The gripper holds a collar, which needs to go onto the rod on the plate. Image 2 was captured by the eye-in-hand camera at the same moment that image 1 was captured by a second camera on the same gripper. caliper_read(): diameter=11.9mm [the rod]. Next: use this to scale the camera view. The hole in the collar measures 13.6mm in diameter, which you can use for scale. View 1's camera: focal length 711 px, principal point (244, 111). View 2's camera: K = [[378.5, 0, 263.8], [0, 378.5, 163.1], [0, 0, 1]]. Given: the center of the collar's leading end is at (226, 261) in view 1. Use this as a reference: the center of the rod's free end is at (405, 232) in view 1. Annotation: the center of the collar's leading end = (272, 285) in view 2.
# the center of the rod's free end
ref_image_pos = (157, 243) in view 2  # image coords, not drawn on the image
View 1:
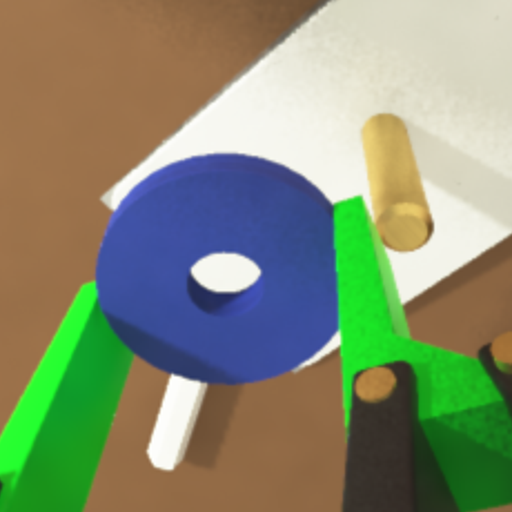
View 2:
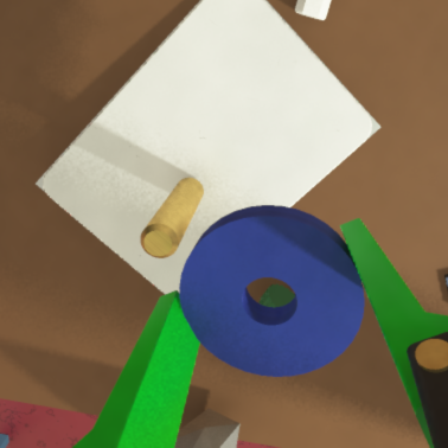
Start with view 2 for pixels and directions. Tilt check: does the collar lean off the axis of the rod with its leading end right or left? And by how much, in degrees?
5 degrees right
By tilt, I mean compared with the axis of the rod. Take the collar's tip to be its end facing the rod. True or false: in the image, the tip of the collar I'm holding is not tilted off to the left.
True
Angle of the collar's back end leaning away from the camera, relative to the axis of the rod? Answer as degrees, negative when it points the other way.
+2
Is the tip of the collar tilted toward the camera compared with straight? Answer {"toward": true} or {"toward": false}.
{"toward": true}
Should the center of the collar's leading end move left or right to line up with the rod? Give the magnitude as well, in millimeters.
34 mm left
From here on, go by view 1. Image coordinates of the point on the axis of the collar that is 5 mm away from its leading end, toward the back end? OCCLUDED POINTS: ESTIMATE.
(225, 278)
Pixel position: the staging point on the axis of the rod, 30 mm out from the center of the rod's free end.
(427, 333)
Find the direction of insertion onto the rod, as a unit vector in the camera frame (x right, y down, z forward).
[0.09, -0.40, 0.91]
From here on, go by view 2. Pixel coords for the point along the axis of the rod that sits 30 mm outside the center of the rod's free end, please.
(119, 306)
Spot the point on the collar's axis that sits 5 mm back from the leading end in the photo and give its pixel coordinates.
(270, 296)
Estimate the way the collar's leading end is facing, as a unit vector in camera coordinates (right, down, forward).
[0.11, -0.28, 0.96]
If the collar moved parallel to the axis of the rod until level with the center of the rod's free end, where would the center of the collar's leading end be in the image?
(271, 252)
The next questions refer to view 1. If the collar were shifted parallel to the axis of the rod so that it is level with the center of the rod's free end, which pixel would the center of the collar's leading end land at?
(235, 212)
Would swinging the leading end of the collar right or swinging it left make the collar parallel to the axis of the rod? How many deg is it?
5 degrees right
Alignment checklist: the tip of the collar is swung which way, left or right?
left
